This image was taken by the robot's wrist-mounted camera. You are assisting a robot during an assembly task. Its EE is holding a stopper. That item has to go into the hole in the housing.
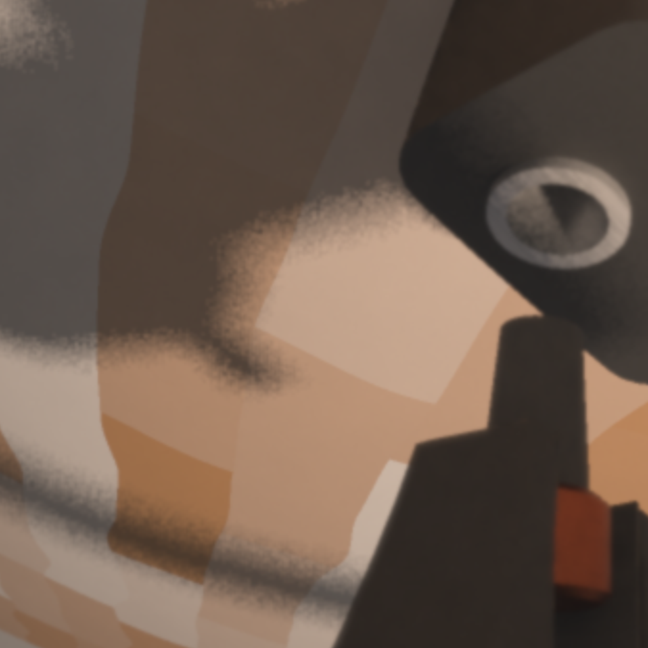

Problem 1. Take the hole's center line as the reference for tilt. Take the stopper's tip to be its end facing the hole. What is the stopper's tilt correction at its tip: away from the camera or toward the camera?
The tip needs 11.1° away from the camera.
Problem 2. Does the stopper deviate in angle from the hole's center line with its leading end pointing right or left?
Left
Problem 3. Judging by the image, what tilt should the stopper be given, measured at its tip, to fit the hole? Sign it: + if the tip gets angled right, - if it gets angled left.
2.9°
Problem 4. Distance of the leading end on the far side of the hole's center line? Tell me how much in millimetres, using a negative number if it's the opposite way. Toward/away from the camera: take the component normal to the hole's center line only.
+9
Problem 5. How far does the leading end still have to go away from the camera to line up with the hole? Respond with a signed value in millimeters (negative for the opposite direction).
-9
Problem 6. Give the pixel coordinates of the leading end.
(541, 333)
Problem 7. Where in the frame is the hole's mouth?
(557, 220)
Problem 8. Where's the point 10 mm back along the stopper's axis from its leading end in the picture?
(537, 413)
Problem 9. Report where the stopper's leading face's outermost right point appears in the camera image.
(583, 336)
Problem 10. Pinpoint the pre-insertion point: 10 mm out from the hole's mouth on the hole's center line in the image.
(550, 286)
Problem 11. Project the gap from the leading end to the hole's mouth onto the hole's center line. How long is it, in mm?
10 mm
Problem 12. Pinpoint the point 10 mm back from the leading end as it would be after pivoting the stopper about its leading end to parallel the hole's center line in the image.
(534, 405)
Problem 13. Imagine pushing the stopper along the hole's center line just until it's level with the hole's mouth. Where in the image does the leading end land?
(548, 269)
